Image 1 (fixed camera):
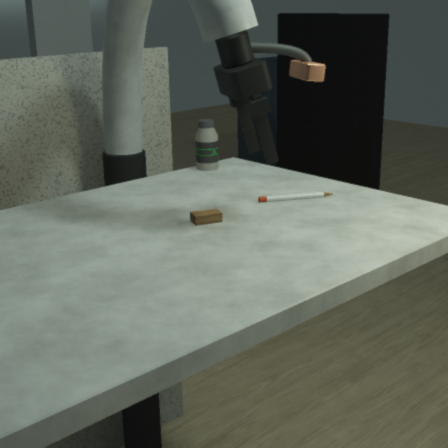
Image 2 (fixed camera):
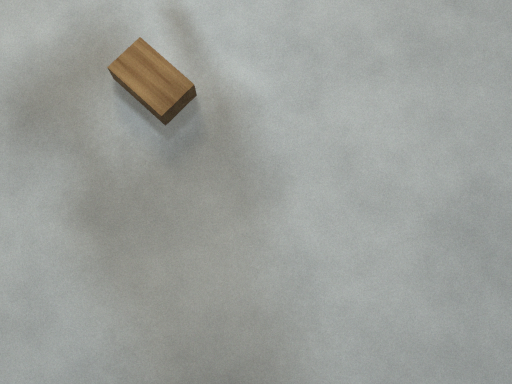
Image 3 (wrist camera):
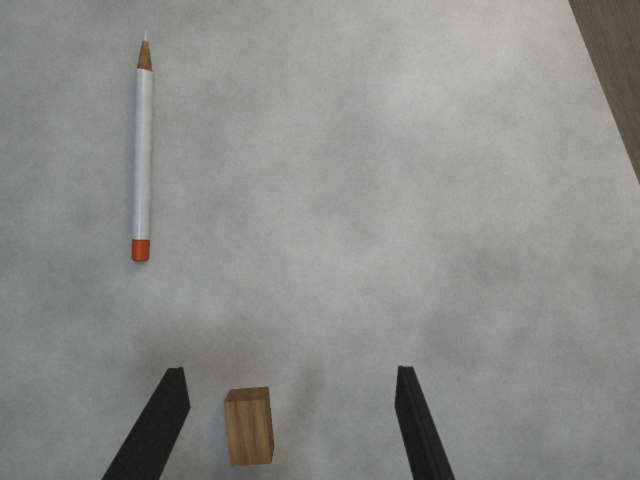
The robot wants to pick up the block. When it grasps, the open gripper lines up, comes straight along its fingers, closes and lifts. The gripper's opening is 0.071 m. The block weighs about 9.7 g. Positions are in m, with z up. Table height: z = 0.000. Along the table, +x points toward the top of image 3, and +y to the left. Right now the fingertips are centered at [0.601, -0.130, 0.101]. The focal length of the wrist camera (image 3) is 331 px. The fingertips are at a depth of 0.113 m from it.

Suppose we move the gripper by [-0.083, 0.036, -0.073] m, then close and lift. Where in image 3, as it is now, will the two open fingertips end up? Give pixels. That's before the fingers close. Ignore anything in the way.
[181, 454] and [302, 454]

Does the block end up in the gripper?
No.
